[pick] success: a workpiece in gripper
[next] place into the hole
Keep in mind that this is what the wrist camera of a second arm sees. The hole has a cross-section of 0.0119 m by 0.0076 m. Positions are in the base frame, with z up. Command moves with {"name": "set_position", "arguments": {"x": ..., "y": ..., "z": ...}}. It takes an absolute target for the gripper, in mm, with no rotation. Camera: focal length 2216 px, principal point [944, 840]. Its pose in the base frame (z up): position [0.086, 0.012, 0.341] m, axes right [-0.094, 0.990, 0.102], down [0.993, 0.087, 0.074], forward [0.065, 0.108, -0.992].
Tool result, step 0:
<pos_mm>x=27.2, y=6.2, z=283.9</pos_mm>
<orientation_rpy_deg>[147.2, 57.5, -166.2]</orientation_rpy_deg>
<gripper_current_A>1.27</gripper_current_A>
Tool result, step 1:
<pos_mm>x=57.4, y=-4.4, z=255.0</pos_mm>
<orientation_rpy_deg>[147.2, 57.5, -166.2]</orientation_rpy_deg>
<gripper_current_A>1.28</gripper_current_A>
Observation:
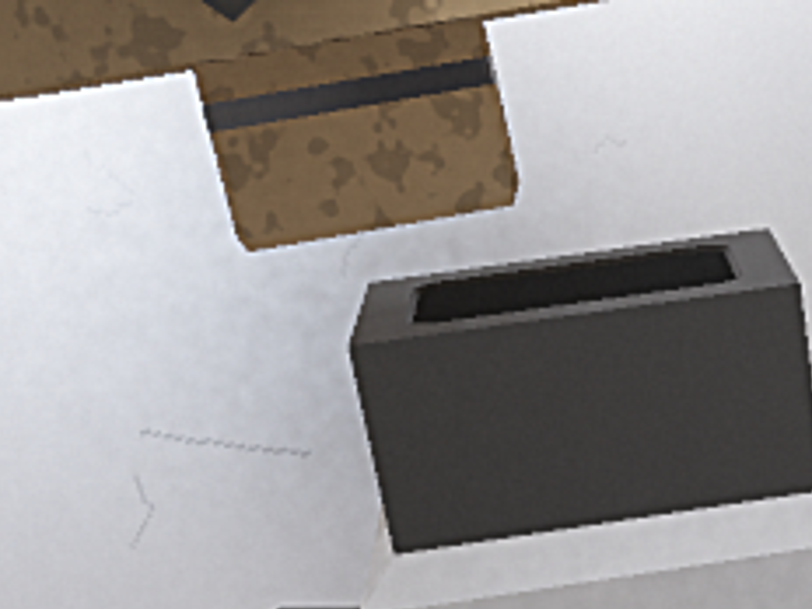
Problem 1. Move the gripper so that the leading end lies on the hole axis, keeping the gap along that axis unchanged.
{"name": "set_position", "arguments": {"x": 57.3, "y": 2.6, "z": 259.1}}
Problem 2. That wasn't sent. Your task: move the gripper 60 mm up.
{"name": "set_position", "arguments": {"x": 57.4, "y": -4.4, "z": 315.0}}
